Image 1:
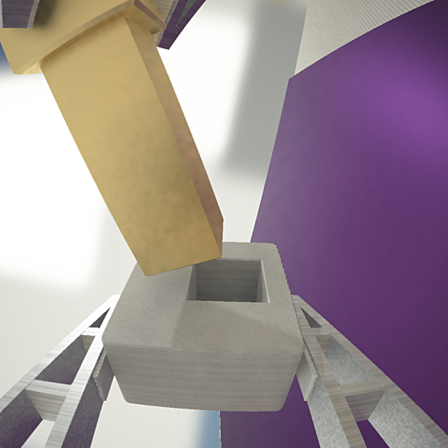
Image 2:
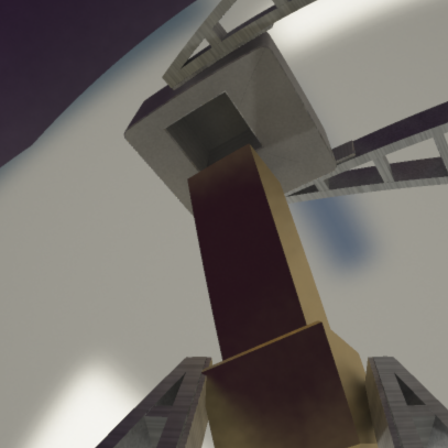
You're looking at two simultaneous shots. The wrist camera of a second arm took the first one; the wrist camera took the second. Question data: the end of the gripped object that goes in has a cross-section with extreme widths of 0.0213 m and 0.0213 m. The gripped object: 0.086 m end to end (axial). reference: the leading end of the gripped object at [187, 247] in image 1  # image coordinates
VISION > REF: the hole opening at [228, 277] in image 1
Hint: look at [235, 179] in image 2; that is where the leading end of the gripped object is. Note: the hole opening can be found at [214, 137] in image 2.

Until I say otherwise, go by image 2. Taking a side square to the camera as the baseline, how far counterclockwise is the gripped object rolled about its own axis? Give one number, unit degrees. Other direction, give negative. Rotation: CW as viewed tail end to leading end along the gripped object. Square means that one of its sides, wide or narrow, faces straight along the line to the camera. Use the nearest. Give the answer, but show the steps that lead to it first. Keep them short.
Across its leading end, its midline runs from [208, 194] to [263, 163]
Square to the camera, that would run from [203, 188] to [266, 170]
So it's rolled about 20° counterclockwise
Final answer: +20
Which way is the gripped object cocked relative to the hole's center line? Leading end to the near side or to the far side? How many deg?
13° to the near side
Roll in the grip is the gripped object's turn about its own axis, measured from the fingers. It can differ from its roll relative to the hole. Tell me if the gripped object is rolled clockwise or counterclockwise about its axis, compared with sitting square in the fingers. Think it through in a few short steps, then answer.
Across its leading end, its midline runs from [208, 194] to [263, 163]
Square in the fingers, that would run from [203, 186] to [266, 172]
So it's rolled about 24° counterclockwise
Final answer: counterclockwise
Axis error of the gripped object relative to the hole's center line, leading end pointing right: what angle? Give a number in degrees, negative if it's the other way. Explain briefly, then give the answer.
Leading end at [235, 179]
50 mm back along its center line: [274, 322]
If it were straight, that would be at [229, 296]
The difference has a component of 51.6 px right
At about 4.27 px/mm, that's 51.6 / 4.27 = 12.1 mm
Its tail end leans asin(12.1 / 50) = 14° that way, so its leading end points left
Final answer: -14
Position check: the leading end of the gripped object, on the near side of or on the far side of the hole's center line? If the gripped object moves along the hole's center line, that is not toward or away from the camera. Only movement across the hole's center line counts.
far side
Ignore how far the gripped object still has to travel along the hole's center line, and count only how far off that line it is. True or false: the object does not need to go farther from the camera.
True
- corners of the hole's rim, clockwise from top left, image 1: [195, 258], [260, 259], [268, 301], [187, 299]
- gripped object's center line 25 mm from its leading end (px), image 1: [152, 167]
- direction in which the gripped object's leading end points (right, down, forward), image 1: [0.33, 0.77, 0.54]
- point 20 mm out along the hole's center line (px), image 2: [208, 166]
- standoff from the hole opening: 10.6 mm
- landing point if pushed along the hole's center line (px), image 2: [236, 163]
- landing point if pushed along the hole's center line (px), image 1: [189, 277]
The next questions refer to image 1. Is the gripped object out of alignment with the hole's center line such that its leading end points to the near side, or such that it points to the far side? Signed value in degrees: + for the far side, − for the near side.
+2
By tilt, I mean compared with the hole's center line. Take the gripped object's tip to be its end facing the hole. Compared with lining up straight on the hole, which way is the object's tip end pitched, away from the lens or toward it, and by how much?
Away from the lens, 2°
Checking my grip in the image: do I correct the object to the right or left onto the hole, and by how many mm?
Right, 11.9 mm
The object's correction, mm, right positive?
11.9 mm
